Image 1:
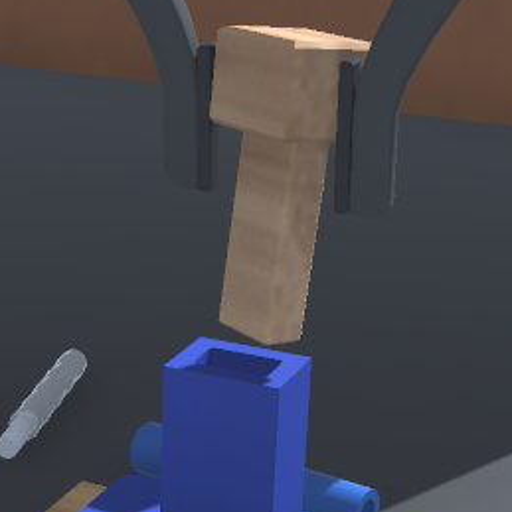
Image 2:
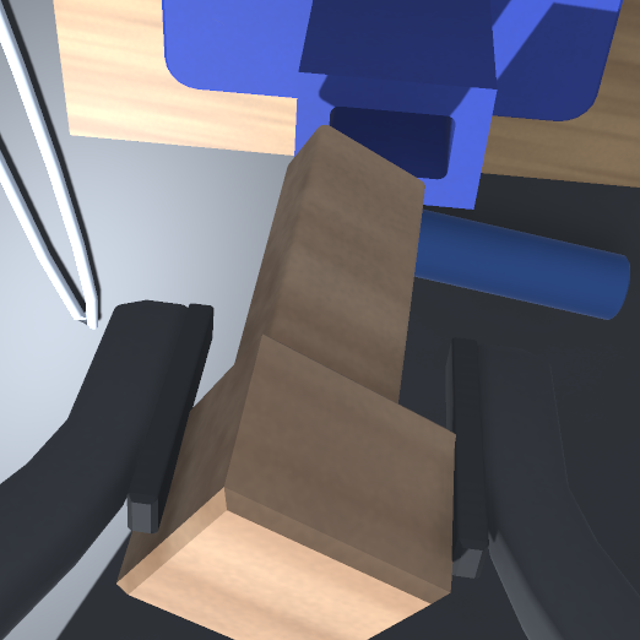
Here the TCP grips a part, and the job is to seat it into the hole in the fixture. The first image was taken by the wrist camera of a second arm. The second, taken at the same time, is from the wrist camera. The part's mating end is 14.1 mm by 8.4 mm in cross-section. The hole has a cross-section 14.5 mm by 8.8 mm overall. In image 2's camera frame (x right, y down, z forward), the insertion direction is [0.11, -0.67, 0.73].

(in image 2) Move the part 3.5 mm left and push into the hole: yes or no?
No. That move goes the wrong way. Swing the part's rear end 3.4 degrees right and 4.9 degrees toward the camera, pivoting on its tip. Turn it 29.0 degrees counterclockwise, as seen from its rear end. Move the part 3.5 mm right. Then push it straight in.
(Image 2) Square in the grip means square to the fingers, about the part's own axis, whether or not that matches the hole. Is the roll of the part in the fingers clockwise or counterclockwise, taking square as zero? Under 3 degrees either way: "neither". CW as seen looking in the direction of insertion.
clockwise
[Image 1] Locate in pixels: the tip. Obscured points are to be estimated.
[258, 332]
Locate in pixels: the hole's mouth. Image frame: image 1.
[238, 361]
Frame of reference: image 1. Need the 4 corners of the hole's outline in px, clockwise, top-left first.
[192, 362], [211, 347], [284, 360], [266, 377]
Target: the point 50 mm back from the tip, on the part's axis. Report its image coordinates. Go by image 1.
[297, 52]
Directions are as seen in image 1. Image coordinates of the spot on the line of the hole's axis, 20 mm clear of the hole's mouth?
[243, 257]
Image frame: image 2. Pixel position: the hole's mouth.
[389, 143]
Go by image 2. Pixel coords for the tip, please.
[356, 174]
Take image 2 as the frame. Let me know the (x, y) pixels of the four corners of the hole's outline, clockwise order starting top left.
[330, 105], [456, 116], [446, 180], [326, 169]
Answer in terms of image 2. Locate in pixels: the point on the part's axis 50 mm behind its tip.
[279, 564]
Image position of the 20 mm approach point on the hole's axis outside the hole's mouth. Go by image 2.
[382, 249]
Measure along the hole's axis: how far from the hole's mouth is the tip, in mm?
6.2 mm
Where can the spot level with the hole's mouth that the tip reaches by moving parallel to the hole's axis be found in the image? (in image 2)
[359, 143]
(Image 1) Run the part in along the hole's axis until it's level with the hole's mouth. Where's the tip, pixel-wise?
[257, 364]
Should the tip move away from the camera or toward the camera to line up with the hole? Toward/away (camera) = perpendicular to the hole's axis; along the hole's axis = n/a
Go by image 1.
away
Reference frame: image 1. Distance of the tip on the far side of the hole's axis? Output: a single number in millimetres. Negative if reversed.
-0.9
